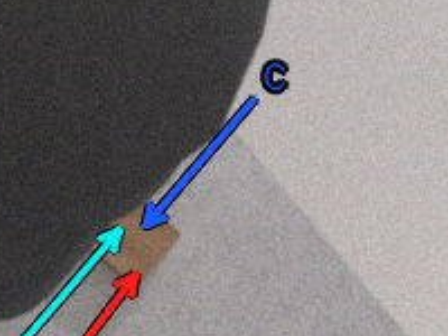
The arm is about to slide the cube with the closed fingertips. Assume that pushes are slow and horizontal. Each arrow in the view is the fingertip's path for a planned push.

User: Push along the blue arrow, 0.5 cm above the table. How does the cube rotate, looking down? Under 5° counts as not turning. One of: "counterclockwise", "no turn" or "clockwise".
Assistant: no turn
